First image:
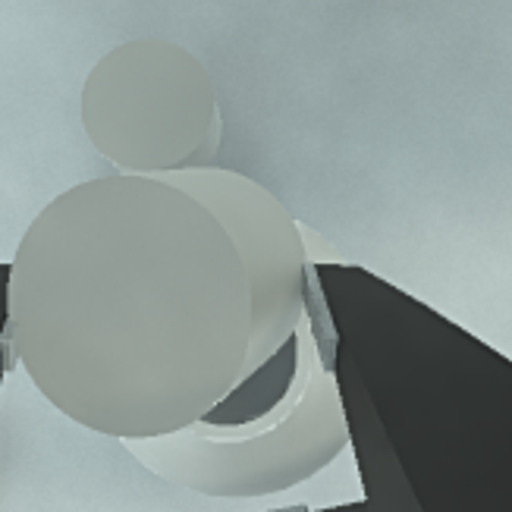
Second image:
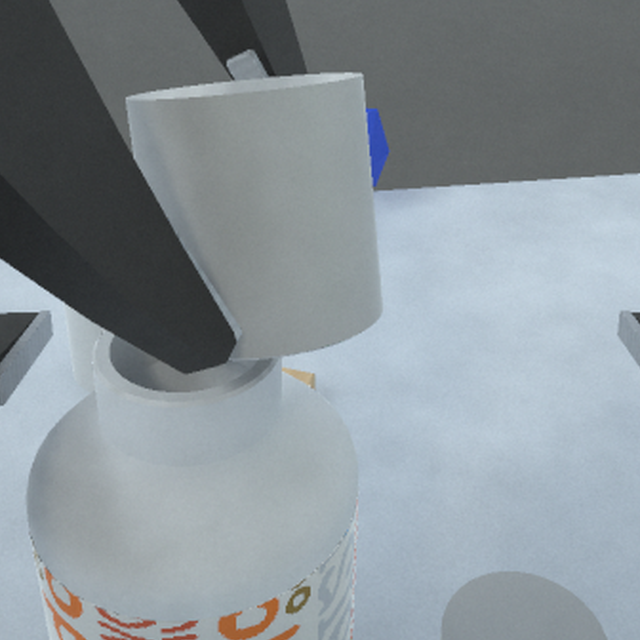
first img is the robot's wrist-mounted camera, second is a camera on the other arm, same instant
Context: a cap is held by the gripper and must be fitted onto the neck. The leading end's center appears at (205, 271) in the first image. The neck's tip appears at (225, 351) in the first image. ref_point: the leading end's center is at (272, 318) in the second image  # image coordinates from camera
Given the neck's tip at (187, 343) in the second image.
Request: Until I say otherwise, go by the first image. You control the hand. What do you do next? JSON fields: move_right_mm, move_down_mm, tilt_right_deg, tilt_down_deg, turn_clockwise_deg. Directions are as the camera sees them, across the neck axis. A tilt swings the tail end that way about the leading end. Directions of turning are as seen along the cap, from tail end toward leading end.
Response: {"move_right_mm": 2.6, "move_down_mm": 11.4, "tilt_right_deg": 13, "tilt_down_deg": -10, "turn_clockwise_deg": 0}
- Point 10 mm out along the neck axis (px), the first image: (221, 353)
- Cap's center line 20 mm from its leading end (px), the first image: (158, 291)
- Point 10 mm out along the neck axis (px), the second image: (183, 281)
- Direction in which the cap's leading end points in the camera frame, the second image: [0.09, 0.98, 0.20]
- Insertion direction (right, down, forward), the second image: [-0.02, 0.89, 0.45]
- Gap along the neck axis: 4 mm
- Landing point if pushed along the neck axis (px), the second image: (272, 345)
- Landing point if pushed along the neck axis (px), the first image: (207, 273)
